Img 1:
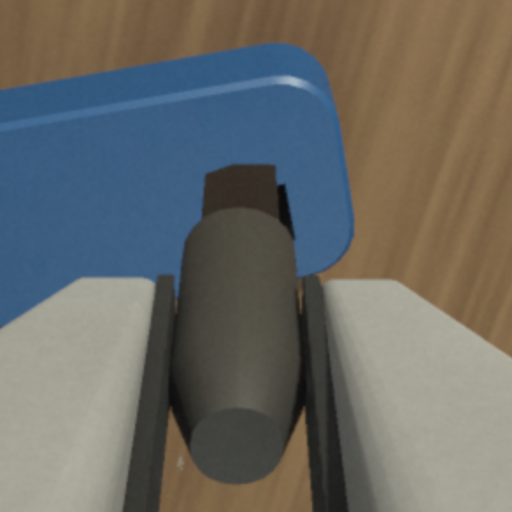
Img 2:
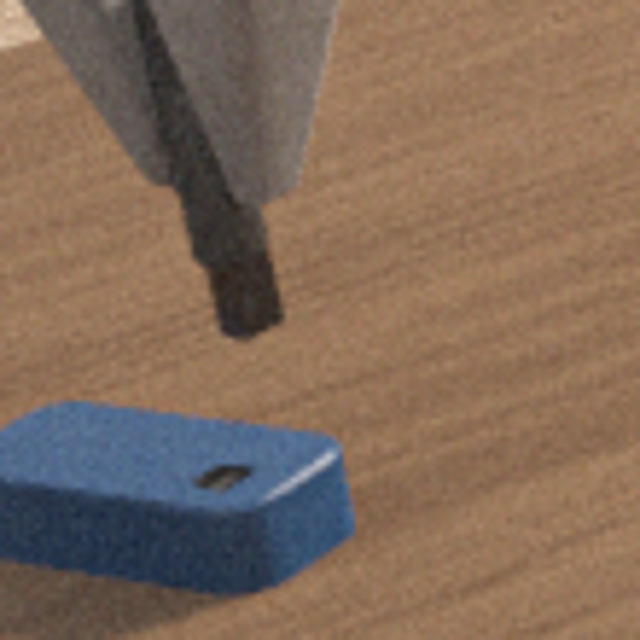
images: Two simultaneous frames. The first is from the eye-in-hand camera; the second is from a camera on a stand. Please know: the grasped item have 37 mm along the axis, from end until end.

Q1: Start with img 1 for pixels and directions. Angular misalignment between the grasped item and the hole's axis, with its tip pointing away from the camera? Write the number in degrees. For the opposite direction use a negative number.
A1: -1.7
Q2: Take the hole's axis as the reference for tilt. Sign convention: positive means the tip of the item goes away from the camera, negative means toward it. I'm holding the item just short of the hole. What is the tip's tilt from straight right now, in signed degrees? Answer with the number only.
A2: -1.7
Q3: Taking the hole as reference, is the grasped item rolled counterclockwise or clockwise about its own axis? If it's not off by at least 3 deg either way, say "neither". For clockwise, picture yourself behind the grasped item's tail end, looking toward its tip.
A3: clockwise
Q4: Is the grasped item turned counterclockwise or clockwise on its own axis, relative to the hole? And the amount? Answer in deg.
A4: 11.2 deg clockwise
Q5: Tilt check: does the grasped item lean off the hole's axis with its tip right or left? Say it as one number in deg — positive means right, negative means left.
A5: 0.6
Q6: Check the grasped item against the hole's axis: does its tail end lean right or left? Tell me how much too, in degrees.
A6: 0.6 deg left
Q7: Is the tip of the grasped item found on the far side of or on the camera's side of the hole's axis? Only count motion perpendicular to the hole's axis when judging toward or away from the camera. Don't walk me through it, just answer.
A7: camera's side
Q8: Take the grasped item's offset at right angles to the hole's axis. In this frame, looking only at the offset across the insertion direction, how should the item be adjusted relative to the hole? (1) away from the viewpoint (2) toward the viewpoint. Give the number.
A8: 1
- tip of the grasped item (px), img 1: [239, 196]
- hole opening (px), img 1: [261, 217]
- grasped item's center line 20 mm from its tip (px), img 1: [238, 307]
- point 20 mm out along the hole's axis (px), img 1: [265, 304]
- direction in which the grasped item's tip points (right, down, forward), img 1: [-0.03, -0.44, 0.90]
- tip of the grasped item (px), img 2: [249, 328]
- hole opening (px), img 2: [222, 477]
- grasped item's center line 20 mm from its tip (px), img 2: [220, 203]
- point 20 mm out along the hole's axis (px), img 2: [196, 351]
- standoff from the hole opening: 18.3 mm
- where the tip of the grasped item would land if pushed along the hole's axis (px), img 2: [272, 442]
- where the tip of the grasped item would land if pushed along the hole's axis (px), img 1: [239, 128]
